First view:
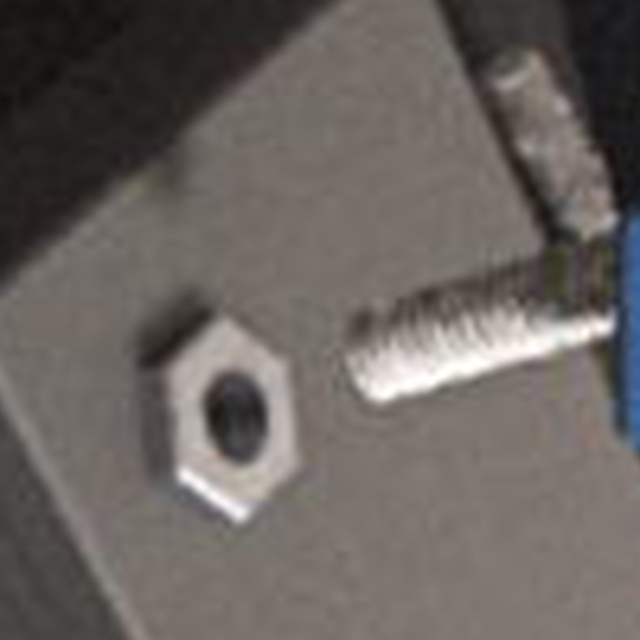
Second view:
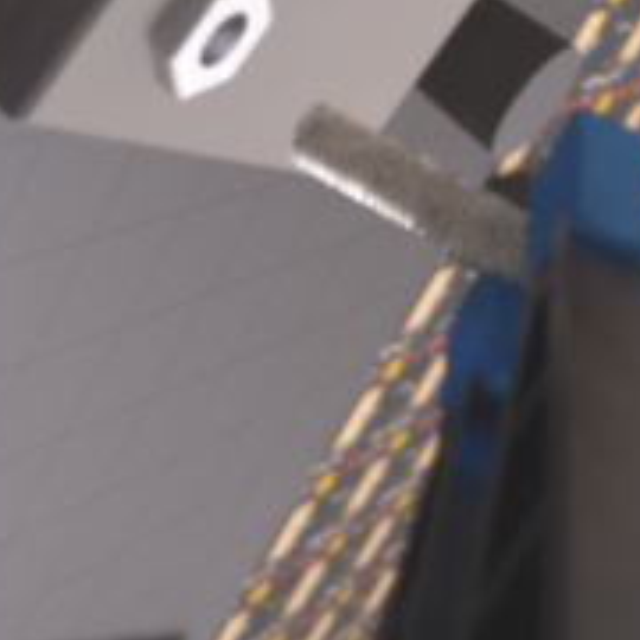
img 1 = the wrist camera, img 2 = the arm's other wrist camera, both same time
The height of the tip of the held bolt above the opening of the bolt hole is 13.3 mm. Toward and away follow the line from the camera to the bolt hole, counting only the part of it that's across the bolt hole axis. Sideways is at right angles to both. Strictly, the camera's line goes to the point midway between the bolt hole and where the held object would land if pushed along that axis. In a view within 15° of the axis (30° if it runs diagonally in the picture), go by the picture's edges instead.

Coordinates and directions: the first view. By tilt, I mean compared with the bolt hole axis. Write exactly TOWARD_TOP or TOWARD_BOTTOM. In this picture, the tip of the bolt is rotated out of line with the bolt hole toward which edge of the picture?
TOWARD_BOTTOM

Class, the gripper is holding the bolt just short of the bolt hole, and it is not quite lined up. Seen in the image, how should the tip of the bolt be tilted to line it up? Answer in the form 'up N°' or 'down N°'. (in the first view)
up 7.0°

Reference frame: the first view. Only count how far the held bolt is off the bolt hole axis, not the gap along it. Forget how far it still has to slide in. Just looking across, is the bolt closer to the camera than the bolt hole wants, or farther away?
closer

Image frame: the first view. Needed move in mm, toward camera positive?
-2.4 mm

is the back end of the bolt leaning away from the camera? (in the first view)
yes
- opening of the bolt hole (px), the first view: (236, 415)
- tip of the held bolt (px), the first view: (370, 355)
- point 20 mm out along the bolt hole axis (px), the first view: (487, 377)
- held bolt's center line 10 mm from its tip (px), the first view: (509, 311)
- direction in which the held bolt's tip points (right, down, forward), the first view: [-0.85, 0.27, 0.45]
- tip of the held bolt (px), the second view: (309, 132)
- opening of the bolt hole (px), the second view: (223, 39)
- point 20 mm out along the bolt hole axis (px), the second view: (386, 169)
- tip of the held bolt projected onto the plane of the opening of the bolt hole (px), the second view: (201, 44)
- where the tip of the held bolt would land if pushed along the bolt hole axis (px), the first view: (206, 382)
